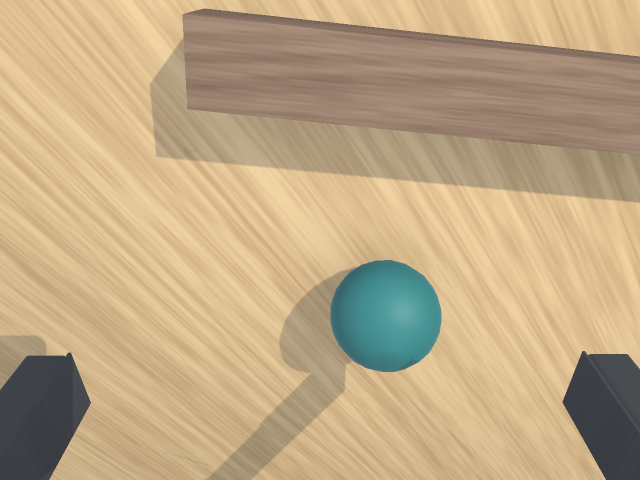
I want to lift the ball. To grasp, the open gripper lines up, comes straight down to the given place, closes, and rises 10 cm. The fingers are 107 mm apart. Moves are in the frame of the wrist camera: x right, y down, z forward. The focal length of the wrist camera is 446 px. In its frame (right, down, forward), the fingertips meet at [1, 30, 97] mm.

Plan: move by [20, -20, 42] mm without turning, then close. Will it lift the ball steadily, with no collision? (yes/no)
no

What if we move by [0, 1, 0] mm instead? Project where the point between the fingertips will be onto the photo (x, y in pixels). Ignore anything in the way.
[325, 381]

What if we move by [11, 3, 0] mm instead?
[373, 389]

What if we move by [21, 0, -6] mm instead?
[426, 386]

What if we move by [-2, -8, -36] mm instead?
[311, 403]
